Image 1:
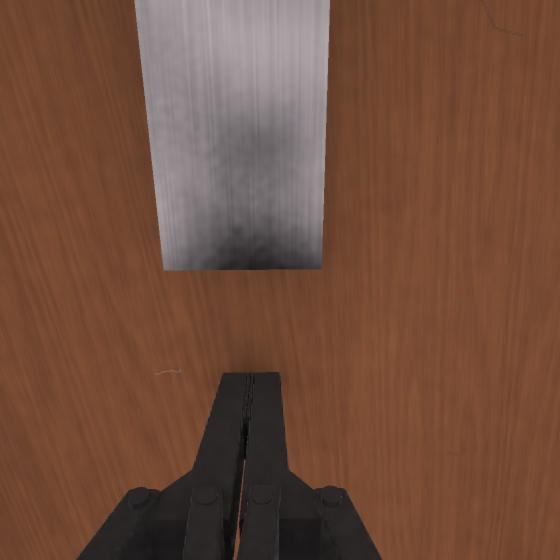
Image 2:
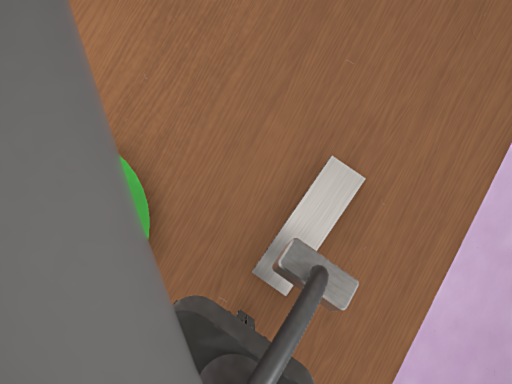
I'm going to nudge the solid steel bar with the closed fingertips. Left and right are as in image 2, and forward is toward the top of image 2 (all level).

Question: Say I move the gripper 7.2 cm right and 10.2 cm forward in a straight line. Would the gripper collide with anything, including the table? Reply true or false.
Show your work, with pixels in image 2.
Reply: Path of the gripper's tip: (242, 320) to (307, 226)
Height above the table: 0.6 cm to 0.6 cm
After 4.3 cm, a finger hits the solid steel bar at (270, 282).
Answer: true
